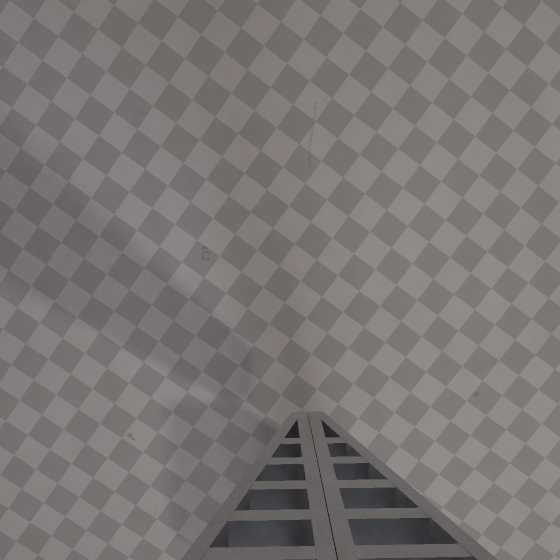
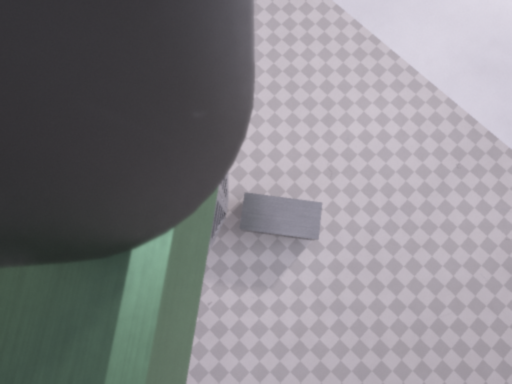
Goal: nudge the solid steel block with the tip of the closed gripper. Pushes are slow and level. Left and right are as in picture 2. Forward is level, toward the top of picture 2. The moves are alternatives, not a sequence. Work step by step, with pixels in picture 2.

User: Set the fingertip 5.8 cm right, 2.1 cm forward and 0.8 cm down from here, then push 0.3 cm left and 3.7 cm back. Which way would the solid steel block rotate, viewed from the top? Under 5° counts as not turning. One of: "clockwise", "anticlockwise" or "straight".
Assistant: Center of mass: [279, 217]
Path: [312, 174] to [308, 237]
Looking along the push, its line passes 1.8 cm left of the center of mass.
Pushing on the left turns it clockwise.
Answer: clockwise

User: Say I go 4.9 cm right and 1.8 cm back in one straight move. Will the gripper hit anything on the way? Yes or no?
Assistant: Path of the gripper's tip: [213, 207] to [301, 238]
Height above the table: 1.3 cm to 1.3 cm
After 0.9 cm, a finger hits the solid steel block at [243, 202].
Answer: Yes

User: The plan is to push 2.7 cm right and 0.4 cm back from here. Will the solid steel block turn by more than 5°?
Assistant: Center of mass: [279, 217]
Path: [213, 207] to [261, 214]
The line of the push goes through the center of mass.
That leaves almost no lever to turn it.
Answer: No.

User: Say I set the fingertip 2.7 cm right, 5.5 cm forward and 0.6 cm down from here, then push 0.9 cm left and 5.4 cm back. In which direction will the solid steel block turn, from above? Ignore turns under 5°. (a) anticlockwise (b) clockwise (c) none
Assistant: Center of mass: [279, 217]
Path: [260, 119] to [245, 207]
Looking along the push, its line passes 2.1 cm right of the center of mass.
Pushing on the right turns it counterclockwise.
Answer: a

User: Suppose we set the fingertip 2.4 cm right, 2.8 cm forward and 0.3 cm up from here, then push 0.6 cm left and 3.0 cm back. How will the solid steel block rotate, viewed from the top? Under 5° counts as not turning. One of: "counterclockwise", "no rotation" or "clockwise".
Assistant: Center of mass: [279, 217]
Path: [255, 158] to [243, 210]
Looking along the push, its line passes 2.1 cm right of the center of mass.
Pushing on the right turns it counterclockwise.
Answer: counterclockwise

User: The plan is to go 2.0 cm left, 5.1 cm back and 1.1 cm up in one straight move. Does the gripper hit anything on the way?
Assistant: Path of the gripper's tip: [213, 207] to [168, 305]
Height above the table: 1.3 cm to 2.5 cm
Nothing is in the way.
Answer: No.

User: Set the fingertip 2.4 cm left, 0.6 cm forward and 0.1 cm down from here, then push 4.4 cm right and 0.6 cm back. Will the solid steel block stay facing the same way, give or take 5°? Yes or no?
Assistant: Center of mass: [279, 217]
Path: [171, 197] to [248, 207]
Looking along the push, its line passes 0.3 cm left of the center of mass.
That leaves almost no lever to turn it.
Answer: Yes

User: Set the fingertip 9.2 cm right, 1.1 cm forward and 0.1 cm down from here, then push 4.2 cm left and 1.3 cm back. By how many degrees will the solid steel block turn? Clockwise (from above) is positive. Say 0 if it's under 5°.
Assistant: Center of mass: [279, 217]
Path: [374, 189] to [302, 210]
The line of the push goes through the center of mass.
That leaves almost no lever to turn it.
Answer: 0
